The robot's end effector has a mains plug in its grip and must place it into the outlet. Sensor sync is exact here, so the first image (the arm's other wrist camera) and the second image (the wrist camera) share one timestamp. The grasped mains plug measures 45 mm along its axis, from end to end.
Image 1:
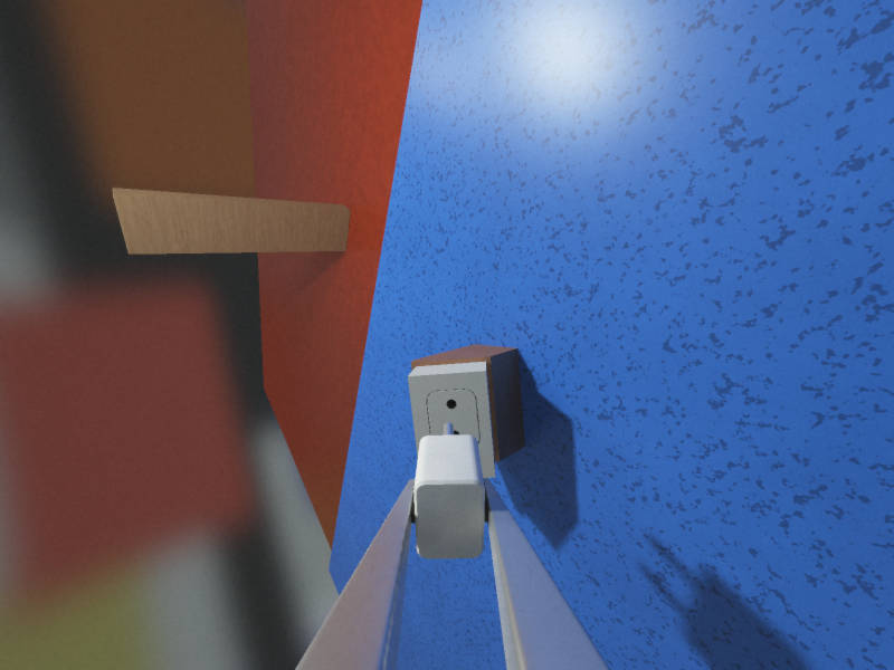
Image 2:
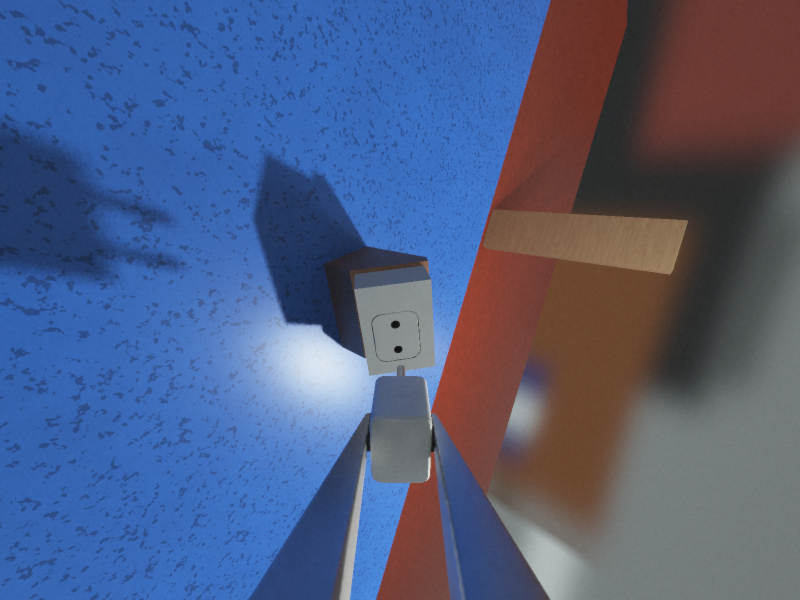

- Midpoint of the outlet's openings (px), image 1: [453, 419]
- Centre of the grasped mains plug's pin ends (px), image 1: [448, 444]
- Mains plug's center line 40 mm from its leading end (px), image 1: [449, 511]
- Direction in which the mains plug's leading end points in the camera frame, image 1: [0.00, -0.28, 0.96]
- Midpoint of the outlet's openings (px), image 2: [396, 337]
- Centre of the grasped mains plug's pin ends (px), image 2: [401, 383]
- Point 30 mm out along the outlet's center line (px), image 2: [402, 368]
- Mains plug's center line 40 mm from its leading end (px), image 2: [400, 442]
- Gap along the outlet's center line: 37.8 mm
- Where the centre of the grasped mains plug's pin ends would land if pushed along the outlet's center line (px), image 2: [394, 342]
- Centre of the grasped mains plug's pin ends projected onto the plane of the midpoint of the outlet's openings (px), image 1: [456, 413]

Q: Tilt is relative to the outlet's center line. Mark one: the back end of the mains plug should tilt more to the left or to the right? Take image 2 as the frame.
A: right

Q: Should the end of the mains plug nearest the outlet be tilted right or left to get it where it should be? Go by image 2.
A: left

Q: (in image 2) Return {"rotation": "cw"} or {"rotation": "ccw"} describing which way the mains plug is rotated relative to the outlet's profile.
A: {"rotation": "cw"}

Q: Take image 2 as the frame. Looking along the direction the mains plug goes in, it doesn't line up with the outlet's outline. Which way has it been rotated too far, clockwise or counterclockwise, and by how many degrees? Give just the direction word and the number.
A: clockwise 6

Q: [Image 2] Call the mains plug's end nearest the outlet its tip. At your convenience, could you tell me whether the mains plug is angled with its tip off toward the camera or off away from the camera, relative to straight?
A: Away

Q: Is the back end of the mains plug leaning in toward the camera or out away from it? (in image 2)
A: toward

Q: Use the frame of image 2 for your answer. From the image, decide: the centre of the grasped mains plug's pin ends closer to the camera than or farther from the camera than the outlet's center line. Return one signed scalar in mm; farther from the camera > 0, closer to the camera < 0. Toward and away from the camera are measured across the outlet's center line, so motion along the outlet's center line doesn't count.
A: 3.7

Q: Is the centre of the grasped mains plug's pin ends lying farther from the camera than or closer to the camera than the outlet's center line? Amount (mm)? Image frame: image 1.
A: Closer, 4.3 mm

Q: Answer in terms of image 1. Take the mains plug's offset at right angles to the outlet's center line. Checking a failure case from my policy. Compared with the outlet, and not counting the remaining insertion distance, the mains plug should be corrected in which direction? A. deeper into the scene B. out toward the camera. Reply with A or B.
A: A

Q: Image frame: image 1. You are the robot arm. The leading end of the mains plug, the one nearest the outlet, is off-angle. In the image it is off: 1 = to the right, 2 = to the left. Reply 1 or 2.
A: 2

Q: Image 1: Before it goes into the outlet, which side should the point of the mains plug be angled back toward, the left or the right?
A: It should be angled back toward the right.
